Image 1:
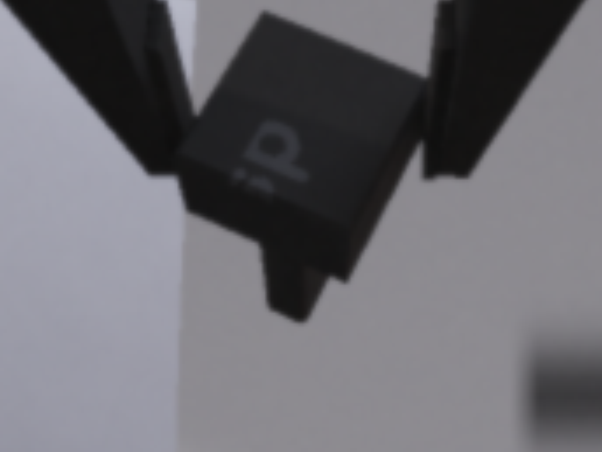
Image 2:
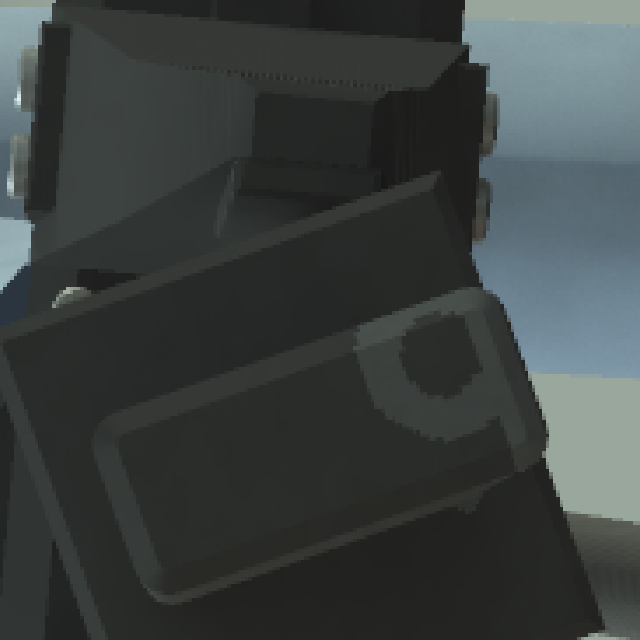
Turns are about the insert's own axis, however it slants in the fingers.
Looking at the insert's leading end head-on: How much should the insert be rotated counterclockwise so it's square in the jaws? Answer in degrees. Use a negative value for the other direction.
-25

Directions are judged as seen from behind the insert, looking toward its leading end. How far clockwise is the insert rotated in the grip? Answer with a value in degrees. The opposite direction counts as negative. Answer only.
25
